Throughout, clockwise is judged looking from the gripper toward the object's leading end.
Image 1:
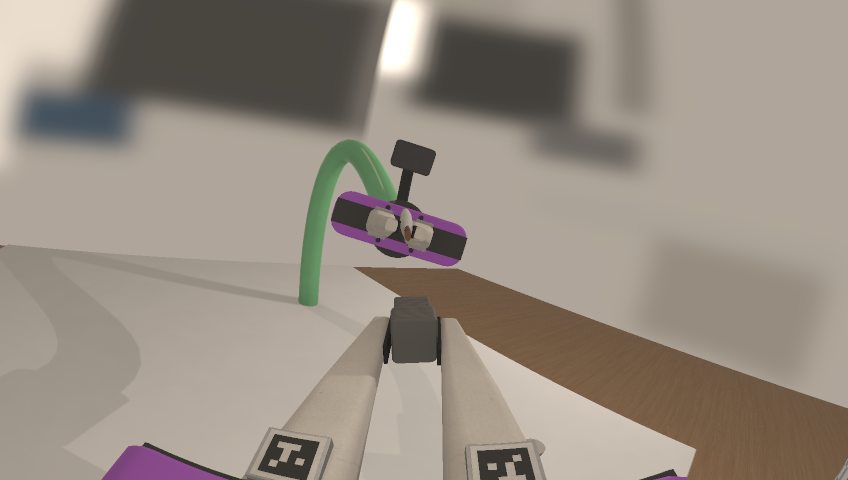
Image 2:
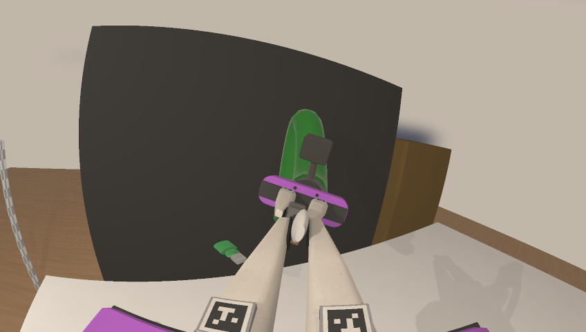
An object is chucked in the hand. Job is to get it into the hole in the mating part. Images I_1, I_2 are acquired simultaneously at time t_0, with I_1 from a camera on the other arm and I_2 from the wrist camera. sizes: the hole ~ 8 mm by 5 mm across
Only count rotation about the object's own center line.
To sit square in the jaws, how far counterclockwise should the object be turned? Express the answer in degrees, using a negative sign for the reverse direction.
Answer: 20
